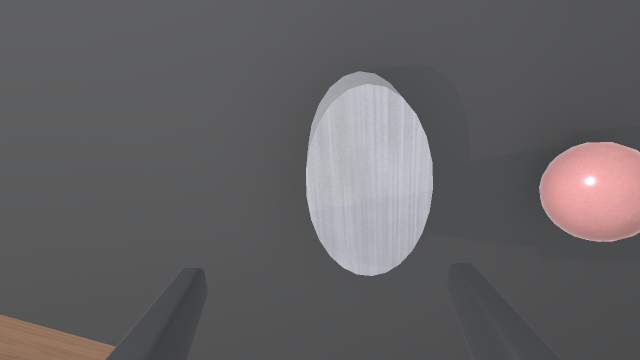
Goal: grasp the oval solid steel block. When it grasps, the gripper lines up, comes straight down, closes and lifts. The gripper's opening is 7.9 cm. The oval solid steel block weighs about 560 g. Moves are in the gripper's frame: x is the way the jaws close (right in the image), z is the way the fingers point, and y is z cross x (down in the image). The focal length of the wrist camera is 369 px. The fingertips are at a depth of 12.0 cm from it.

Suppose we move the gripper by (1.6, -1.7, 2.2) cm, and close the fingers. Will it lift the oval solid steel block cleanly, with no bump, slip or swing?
No
